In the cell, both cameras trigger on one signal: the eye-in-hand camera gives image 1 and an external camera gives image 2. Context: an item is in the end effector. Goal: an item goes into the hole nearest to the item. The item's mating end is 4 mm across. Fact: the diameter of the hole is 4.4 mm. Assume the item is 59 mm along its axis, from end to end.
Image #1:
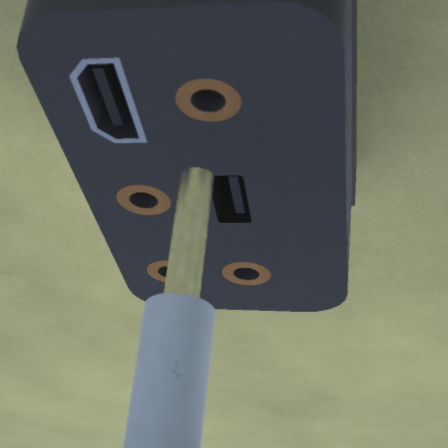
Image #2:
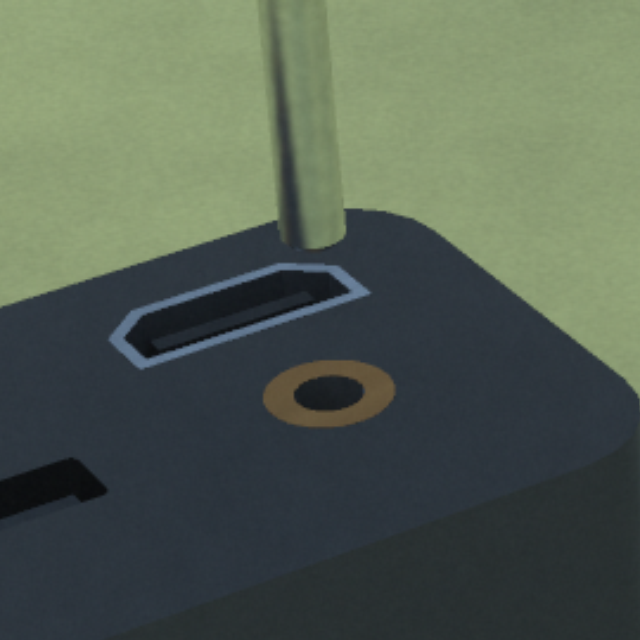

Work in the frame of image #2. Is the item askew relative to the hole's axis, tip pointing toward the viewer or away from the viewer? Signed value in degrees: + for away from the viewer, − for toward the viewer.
0

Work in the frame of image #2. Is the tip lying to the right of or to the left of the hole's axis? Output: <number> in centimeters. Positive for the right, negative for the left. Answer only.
-0.01

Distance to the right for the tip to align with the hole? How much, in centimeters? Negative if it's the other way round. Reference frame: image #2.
0.01
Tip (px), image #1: [197, 172]
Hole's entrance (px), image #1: [208, 100]
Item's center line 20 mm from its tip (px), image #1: [177, 325]
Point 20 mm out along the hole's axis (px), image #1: [190, 241]
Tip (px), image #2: [313, 241]
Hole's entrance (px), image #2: [329, 393]
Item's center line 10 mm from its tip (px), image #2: [299, 92]
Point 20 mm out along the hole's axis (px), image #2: [302, 102]
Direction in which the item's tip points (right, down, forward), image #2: [0.01, 0.83, 0.56]
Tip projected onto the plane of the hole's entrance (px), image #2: [327, 392]
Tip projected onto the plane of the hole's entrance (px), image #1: [207, 100]
